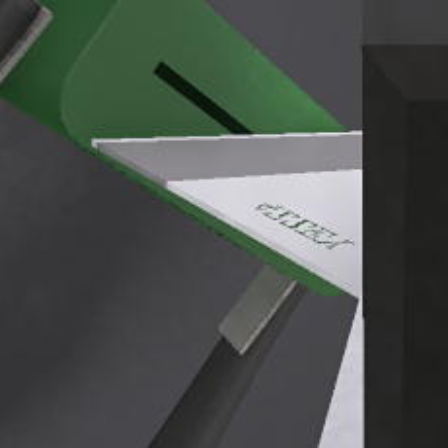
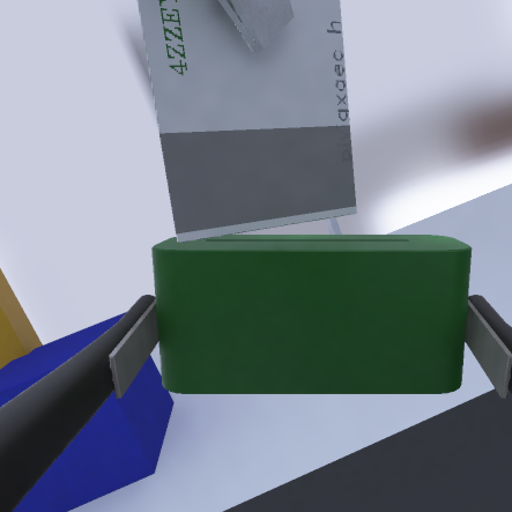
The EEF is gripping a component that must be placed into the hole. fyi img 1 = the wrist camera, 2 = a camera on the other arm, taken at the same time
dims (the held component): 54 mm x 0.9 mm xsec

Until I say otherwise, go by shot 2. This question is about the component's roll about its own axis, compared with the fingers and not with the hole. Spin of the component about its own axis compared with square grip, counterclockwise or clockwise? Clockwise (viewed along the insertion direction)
clockwise
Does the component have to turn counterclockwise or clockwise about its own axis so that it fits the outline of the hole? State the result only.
clockwise
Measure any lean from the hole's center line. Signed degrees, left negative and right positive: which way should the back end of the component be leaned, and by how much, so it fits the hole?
+6°
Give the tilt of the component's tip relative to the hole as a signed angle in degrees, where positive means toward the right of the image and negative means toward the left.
+6°
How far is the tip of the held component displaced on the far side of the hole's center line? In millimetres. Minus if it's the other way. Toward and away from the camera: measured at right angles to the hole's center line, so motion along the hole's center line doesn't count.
-0.6
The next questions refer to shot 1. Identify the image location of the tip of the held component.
(244, 137)
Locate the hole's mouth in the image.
(263, 149)
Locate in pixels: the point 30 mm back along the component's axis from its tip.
(350, 182)
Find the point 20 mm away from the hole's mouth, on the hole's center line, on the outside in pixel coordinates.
(335, 182)
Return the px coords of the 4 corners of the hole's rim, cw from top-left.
(161, 60), (349, 208), (343, 218), (152, 72)
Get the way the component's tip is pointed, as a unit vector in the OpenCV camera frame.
[-0.62, -0.23, 0.75]
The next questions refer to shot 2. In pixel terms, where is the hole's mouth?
(307, 240)
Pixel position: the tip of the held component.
(276, 226)
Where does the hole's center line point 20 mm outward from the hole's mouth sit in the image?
(307, 165)
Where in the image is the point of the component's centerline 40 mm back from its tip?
(258, 68)
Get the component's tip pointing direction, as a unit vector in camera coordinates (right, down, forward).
[0.10, 0.97, 0.22]
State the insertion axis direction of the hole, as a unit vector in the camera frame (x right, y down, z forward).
[0.00, 0.98, 0.22]
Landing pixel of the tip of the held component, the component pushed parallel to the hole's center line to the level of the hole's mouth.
(276, 240)
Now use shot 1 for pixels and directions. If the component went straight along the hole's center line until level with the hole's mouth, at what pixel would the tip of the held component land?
(231, 131)
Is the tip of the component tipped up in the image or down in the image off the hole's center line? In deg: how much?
down, 1 deg
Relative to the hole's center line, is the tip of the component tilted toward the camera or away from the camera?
away
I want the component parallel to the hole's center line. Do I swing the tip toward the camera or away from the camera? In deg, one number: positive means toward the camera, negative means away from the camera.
6
